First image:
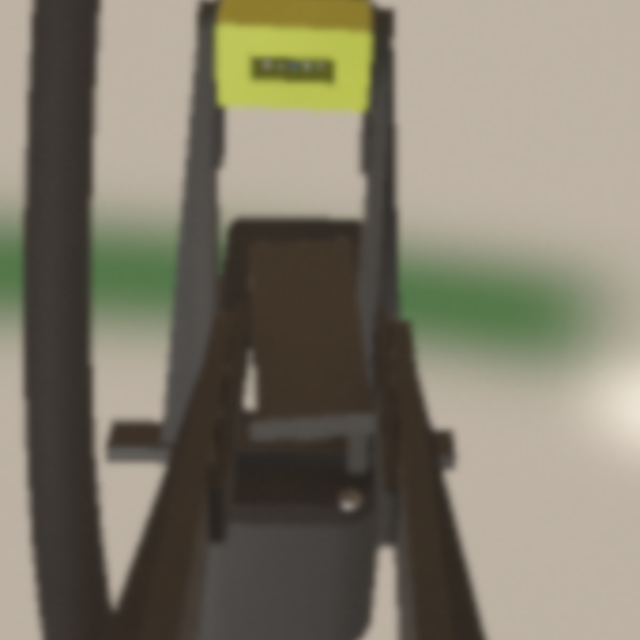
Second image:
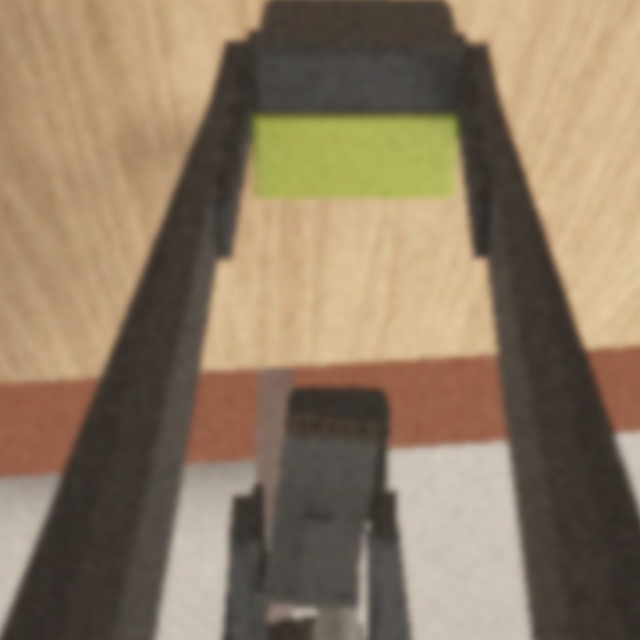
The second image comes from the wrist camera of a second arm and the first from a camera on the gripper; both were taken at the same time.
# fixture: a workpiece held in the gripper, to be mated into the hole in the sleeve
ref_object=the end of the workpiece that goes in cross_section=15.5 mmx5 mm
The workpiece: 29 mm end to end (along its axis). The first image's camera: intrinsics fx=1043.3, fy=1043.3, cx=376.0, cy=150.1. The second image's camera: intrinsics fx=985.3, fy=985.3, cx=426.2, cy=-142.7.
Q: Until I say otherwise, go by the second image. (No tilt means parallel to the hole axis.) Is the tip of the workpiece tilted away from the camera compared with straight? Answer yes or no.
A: yes
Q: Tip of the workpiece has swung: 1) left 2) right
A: 2
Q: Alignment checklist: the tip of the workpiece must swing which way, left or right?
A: left
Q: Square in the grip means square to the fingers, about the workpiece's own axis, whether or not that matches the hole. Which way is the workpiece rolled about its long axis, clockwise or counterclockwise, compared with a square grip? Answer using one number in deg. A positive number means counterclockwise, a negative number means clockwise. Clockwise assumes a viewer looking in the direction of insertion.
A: -1
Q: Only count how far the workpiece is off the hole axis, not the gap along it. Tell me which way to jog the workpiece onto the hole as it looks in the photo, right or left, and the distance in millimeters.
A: Right, 2.9 millimeters
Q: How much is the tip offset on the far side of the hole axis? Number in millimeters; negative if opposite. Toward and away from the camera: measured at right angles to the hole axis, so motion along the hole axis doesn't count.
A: -0.1
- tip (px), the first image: [298, 250]
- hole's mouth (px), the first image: [293, 69]
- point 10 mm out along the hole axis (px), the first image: [291, 99]
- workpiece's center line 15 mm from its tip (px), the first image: [306, 334]
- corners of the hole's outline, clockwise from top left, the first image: [250, 55], [336, 59], [334, 84], [250, 80]
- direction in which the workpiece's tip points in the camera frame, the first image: [-0.12, -0.74, 0.66]
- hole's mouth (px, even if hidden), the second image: [355, 161]
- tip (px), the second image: [332, 427]
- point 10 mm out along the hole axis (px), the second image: [354, 218]
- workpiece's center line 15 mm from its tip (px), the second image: [320, 511]
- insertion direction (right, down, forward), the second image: [0.04, -0.96, -0.27]
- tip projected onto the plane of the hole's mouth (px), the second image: [336, 162]
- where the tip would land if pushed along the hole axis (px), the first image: [308, 71]
